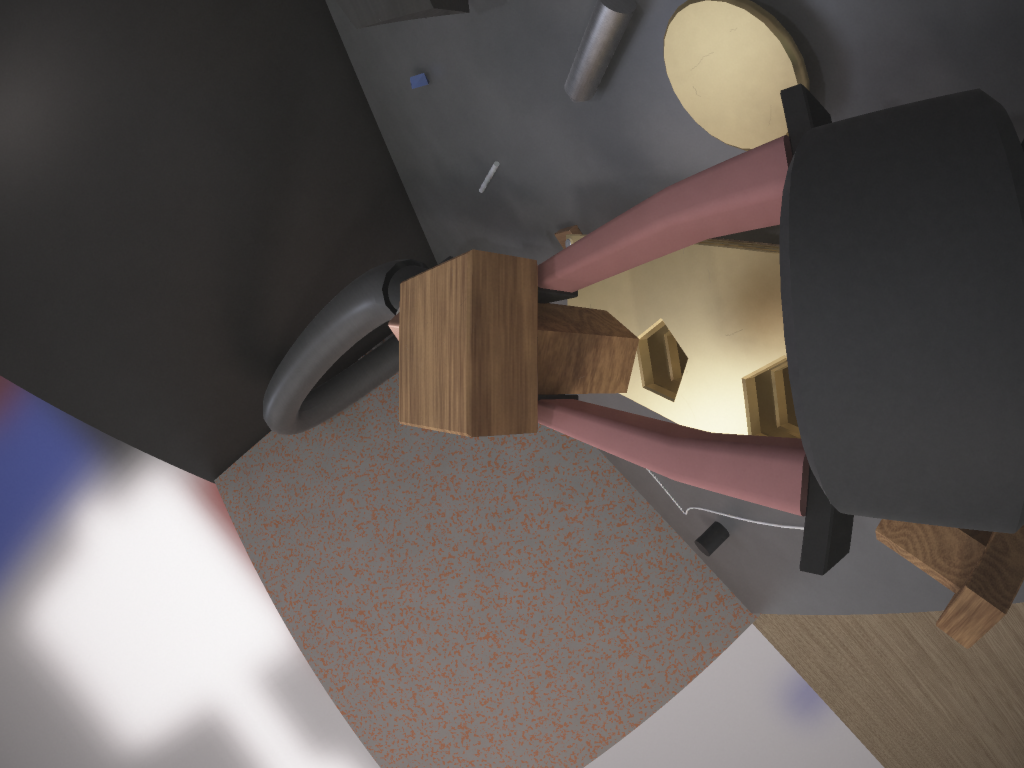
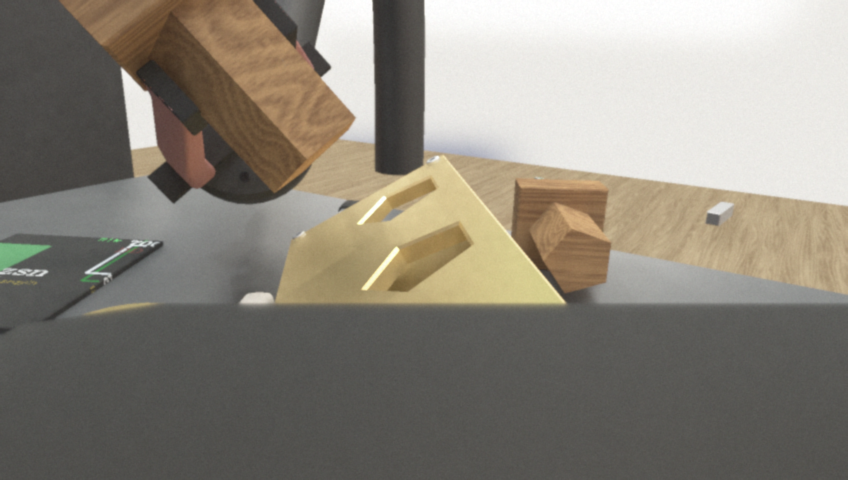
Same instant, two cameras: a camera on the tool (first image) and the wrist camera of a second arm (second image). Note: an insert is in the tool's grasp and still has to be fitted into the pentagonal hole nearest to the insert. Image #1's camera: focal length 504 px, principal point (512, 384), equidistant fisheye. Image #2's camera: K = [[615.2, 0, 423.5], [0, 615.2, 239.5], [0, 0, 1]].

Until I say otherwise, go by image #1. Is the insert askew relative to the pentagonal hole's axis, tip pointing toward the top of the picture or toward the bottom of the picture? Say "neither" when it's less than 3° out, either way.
Down
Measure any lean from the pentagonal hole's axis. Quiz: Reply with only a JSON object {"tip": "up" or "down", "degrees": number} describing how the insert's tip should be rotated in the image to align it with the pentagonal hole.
{"tip": "up", "degrees": 9}
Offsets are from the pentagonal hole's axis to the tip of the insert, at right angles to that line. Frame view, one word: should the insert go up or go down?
down
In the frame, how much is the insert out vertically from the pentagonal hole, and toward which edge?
6 mm, toward the top edge
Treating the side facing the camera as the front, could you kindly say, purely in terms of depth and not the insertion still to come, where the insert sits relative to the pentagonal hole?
In front of it
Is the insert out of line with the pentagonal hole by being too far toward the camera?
Yes
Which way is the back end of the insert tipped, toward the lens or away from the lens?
Toward the lens
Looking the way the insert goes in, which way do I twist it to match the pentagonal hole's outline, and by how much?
Clockwise, 15°
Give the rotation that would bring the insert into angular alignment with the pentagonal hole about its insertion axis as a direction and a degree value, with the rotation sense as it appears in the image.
clockwise 15 deg
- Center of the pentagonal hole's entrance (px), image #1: (659, 361)
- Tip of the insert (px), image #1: (606, 355)
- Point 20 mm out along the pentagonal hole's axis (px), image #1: (625, 367)
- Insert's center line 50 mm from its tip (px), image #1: (500, 350)
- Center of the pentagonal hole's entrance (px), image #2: (419, 257)
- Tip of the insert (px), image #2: (317, 154)
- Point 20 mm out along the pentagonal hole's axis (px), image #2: (387, 202)
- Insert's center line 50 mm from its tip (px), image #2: (202, 27)
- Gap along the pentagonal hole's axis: 40 mm
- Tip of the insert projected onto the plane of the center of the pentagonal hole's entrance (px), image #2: (382, 259)
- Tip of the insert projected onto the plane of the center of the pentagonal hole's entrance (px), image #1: (682, 343)
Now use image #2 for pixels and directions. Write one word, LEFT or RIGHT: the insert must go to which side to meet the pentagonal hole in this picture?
RIGHT
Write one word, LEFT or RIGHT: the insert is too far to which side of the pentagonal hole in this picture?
LEFT
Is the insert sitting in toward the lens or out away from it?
out
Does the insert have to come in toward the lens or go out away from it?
in
